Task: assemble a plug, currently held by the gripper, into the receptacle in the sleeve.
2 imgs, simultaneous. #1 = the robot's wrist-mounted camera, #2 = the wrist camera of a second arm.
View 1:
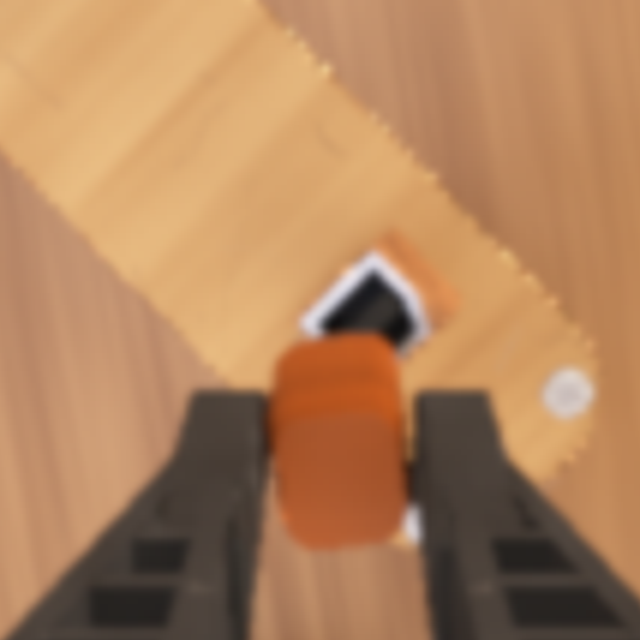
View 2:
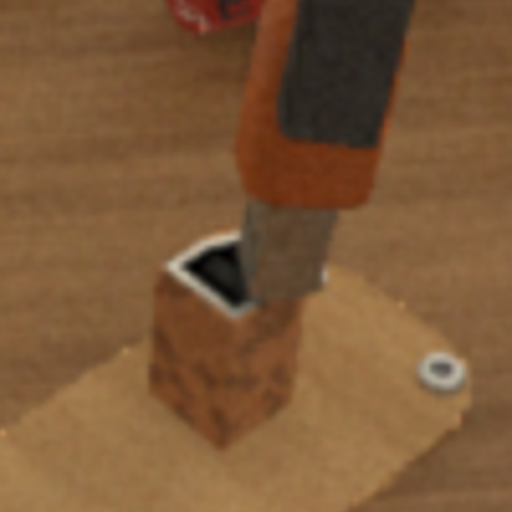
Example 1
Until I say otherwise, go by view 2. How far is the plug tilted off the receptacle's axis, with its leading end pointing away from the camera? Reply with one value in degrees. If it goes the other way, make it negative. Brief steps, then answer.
Leading end at [277, 276]
10 mm back along its center line: [296, 194]
If it were straight, that would be at [286, 201]
The difference has a component of 9.7 px away from the camera
At about 6.88 px/mm, that's 9.7 / 6.88 = 1.4 mm
Its rear end leans asin(1.4 / 10) = 8° that way, so its leading end points towards the camera
Answer: -8

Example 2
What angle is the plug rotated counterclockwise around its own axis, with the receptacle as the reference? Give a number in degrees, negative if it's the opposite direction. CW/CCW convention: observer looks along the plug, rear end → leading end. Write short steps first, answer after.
Across its leading end, its midline runs from [242, 274] to [313, 277]
Matched to the receptacle, that would run from [253, 288] to [301, 263]
So it's rolled about 38° clockwise
Answer: -38

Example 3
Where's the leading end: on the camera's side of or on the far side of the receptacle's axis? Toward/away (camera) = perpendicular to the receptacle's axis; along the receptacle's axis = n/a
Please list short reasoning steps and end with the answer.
Leading end at [277, 276], receptacle at [232, 271]
Gap along the axis ≈ 2.2 mm
Pushed straight in, it lands at [275, 291]
Its miss has a component of 15.6 px towards the camera
Scale that way ≈ 6.91 px/mm
Offset = 15.6 / 6.91 = 2.3 mm
Answer: Camera's side

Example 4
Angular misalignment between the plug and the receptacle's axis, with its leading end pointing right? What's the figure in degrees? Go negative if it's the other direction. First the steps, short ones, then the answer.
Leading end at [277, 276]
10 mm back along its center line: [296, 194]
If it were straight, that would be at [286, 201]
The difference has a component of 9.0 px right
At about 10.35 px/mm, that's 9.0 / 10.35 = 0.9 mm
Its rear end leans asin(0.9 / 10) = 5° that way, so its leading end points left
Answer: -5
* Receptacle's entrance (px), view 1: [371, 322]
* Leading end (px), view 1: [340, 369]
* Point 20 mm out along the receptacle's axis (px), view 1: [343, 353]
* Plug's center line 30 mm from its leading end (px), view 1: [340, 465]
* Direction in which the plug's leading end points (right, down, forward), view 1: [0.00, -0.23, 0.97]
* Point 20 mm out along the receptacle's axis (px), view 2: [247, 120]
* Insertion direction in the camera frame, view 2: [-0.05, 0.75, 0.65]
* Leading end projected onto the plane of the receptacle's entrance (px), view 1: [343, 366]
